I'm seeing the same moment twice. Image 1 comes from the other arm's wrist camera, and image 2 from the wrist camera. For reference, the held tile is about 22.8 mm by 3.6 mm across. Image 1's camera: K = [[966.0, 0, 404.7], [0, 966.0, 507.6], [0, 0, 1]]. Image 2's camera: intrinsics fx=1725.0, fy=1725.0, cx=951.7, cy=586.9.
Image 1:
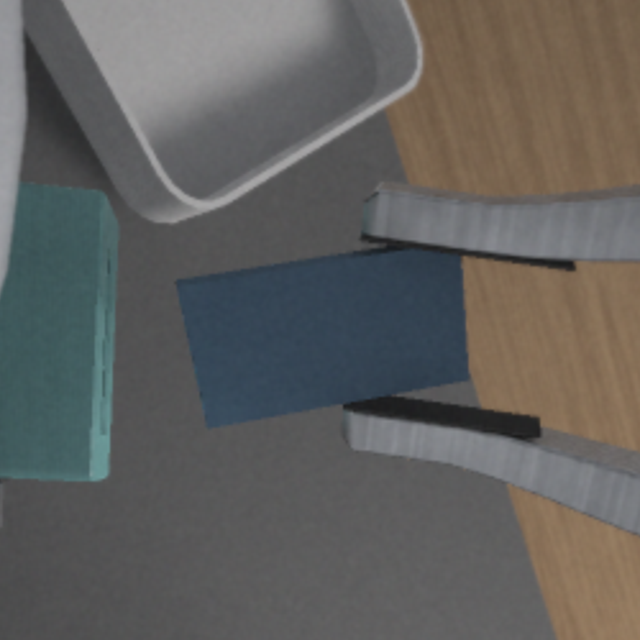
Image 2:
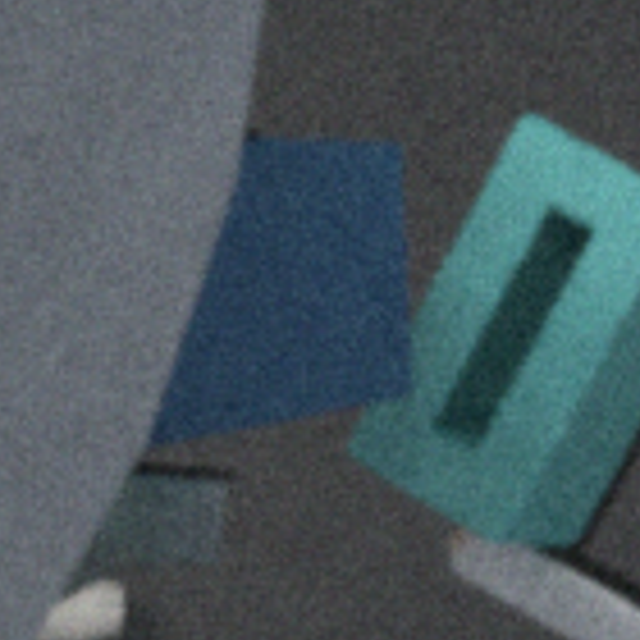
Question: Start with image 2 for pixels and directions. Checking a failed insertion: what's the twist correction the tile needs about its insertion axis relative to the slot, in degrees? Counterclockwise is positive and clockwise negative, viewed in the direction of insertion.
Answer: -26°
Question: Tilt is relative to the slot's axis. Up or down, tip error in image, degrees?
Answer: Up 14°
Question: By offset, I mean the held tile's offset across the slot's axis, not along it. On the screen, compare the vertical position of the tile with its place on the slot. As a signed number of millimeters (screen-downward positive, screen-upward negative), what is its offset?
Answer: -1.5 mm
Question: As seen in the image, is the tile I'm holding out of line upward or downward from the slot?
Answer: upward
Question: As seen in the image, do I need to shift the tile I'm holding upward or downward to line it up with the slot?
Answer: downward
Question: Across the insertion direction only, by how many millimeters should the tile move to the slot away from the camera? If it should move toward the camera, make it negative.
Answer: -7.2 mm
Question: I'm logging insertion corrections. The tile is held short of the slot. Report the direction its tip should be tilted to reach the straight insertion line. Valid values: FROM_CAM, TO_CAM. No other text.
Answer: FROM_CAM
